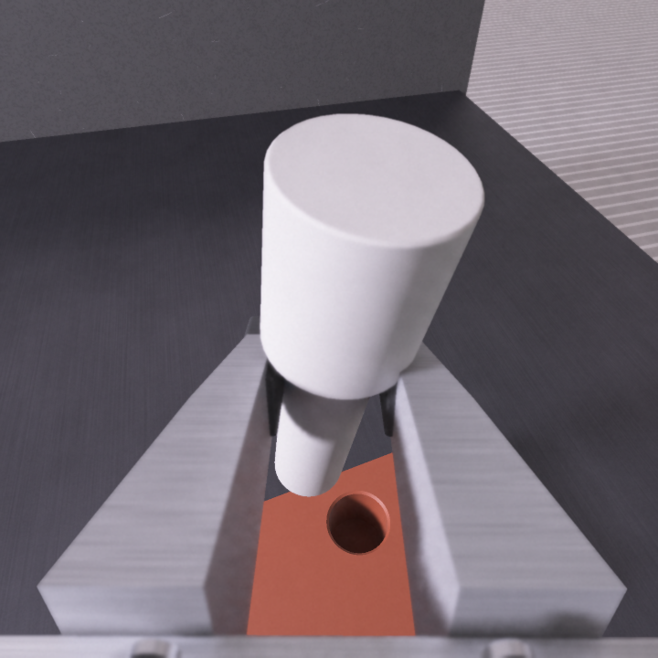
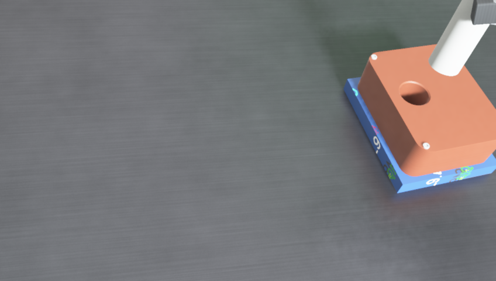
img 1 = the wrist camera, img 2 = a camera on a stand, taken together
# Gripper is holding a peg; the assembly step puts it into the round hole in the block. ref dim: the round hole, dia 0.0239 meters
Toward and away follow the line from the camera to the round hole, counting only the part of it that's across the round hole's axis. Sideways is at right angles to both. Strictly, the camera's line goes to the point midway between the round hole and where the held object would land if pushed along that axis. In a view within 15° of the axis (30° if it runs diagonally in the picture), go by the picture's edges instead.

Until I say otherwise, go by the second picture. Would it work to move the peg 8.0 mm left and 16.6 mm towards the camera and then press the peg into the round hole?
Not yet. That move goes the wrong way. Swing the peg's top 8 degrees towards the camera, pivoting on its tip. Shift the peg 8.0 mm left and 16.6 mm away from the camera. Then push it straight in.
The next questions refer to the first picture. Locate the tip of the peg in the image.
(308, 462)
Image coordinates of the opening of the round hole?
(358, 521)
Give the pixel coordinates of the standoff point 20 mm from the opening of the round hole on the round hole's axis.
(360, 501)
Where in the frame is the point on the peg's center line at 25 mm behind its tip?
(316, 427)
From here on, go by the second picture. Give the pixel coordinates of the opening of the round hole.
(414, 93)
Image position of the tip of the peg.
(443, 65)
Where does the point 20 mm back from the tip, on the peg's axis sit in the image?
(457, 41)
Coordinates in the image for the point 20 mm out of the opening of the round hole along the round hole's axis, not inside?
(424, 75)
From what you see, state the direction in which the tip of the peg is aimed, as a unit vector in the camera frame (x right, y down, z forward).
[-0.18, 0.67, 0.71]
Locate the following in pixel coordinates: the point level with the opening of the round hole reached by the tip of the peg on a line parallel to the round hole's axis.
(416, 110)
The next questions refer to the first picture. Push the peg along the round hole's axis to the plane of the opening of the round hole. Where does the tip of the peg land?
(312, 520)
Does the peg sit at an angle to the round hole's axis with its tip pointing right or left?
left
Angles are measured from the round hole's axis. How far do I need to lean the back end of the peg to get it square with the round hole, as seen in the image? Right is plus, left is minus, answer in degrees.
-8°
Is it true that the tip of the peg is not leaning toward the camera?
Yes
